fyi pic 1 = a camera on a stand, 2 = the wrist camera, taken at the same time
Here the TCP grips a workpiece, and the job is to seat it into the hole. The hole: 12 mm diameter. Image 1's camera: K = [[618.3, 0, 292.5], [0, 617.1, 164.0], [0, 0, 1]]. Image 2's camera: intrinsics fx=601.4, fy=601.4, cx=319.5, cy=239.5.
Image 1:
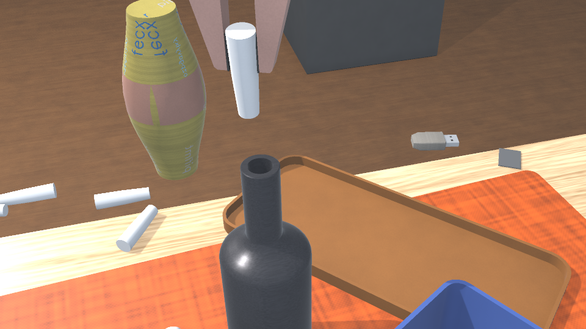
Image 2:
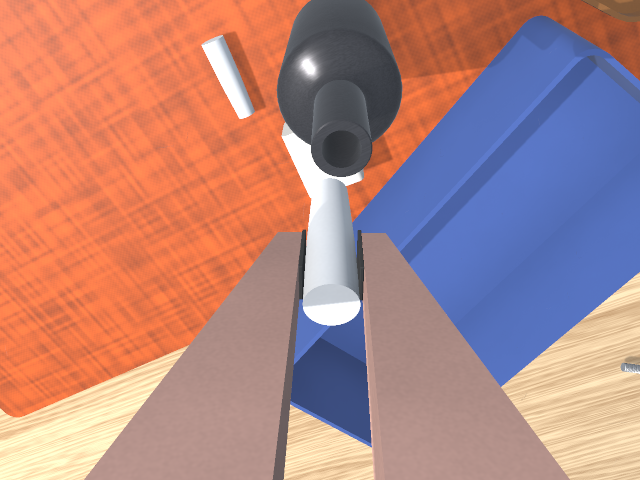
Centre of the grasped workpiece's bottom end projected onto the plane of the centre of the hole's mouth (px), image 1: [252, 165]
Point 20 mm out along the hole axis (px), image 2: [342, 177]
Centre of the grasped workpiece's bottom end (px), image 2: [329, 193]
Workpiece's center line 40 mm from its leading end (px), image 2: [331, 301]

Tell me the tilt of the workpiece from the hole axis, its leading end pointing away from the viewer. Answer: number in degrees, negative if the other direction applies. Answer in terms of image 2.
-8
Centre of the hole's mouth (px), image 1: [260, 165]
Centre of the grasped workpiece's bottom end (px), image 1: [248, 111]
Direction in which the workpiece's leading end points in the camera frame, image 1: [0.03, 0.70, 0.71]
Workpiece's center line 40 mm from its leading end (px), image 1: [240, 33]
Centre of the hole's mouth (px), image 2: [341, 149]

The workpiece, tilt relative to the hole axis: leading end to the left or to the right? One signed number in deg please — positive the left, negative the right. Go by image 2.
0
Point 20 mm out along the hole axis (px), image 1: [257, 129]
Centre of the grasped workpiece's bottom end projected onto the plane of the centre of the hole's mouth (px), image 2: [330, 150]

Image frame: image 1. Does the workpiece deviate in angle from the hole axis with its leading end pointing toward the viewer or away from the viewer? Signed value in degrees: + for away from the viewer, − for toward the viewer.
8

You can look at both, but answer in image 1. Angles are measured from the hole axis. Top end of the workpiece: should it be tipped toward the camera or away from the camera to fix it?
away
